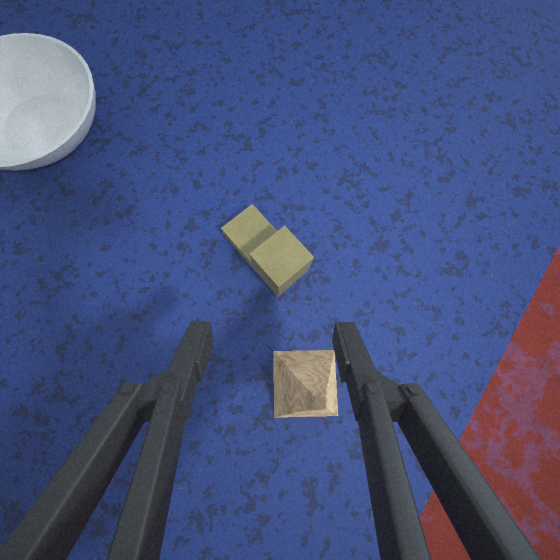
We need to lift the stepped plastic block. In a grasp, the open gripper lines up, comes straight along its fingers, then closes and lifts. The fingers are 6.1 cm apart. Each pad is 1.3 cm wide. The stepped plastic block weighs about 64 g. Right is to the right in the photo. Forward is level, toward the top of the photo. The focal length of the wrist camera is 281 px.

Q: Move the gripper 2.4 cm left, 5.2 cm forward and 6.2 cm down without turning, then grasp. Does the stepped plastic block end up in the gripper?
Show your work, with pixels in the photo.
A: Open fingertips: (200, 264) and (281, 265)
Their height above the table: 3.1 cm
Way in: a finger hits the stepped plastic block at (282, 283).
Answer: No.

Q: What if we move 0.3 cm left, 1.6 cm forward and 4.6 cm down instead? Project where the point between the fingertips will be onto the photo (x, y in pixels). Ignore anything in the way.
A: (268, 309)

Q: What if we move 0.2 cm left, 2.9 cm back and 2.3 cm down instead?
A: (268, 384)

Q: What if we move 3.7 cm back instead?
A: (272, 410)

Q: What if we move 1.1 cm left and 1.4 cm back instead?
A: (251, 359)
